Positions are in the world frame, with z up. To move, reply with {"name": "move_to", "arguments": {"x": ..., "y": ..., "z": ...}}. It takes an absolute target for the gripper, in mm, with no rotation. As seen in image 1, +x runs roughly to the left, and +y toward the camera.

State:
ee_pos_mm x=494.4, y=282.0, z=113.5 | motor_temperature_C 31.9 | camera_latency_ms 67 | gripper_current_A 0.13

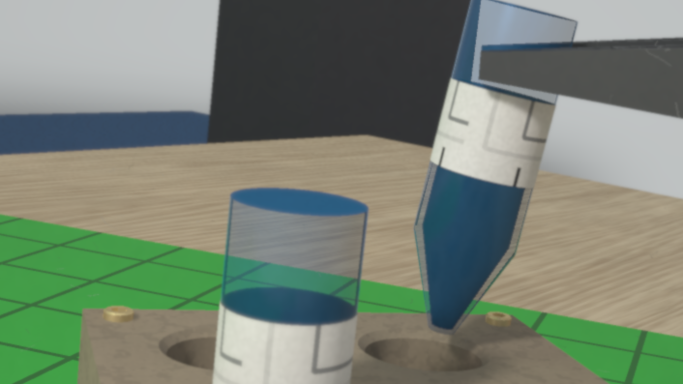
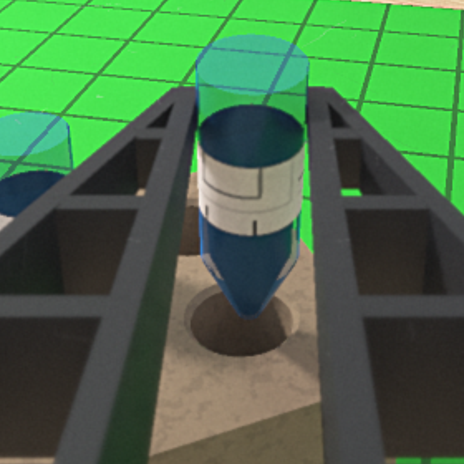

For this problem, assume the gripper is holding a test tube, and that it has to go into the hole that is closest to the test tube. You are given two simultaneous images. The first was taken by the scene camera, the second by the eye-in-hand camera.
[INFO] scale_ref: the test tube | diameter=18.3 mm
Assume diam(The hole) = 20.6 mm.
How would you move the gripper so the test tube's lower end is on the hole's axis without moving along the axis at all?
{"name": "move_to", "arguments": {"x": 496.9, "y": 283.5, "z": 113.5}}
